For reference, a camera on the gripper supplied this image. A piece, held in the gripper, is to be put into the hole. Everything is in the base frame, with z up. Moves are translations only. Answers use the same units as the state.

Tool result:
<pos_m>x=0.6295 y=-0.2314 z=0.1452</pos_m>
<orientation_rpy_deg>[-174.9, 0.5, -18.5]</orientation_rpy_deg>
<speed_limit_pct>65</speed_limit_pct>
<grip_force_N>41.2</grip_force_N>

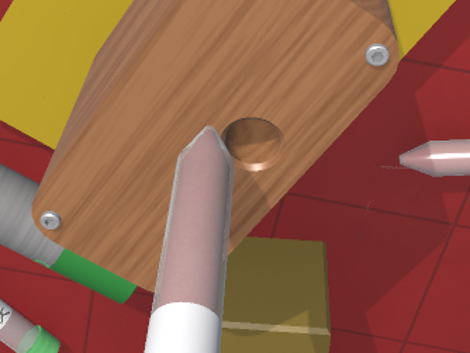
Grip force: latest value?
41.2 N
